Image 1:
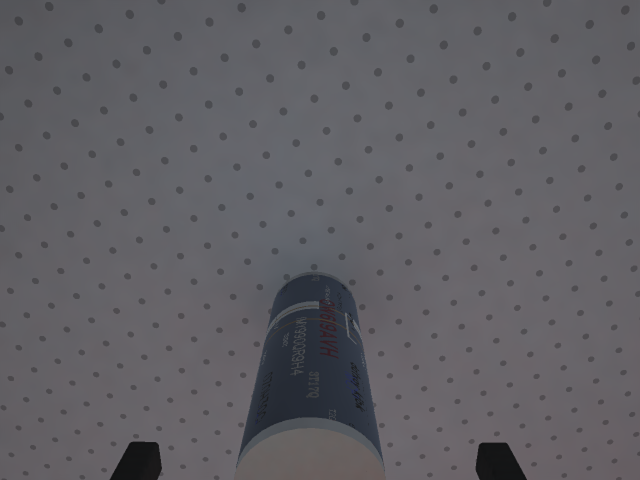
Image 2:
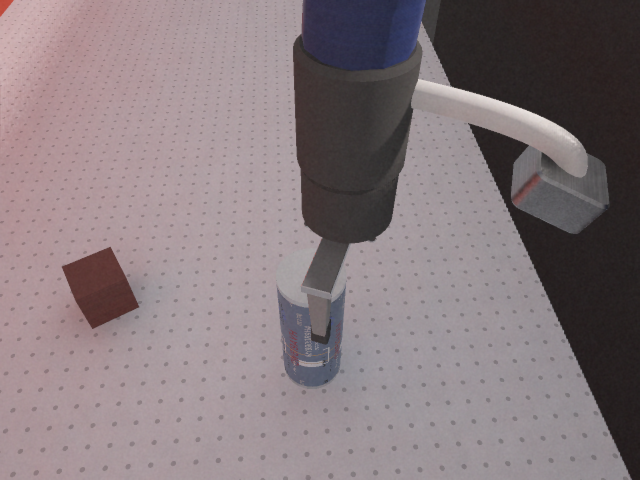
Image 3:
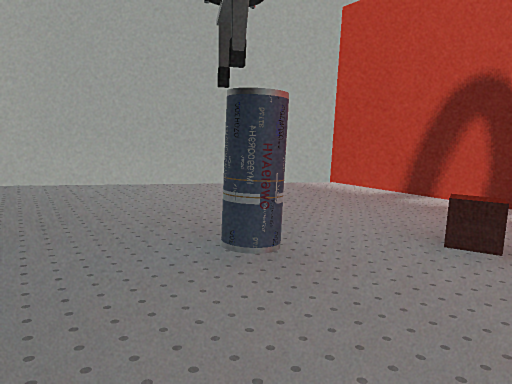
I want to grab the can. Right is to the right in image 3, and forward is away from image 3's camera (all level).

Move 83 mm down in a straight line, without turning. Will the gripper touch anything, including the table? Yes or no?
Yes
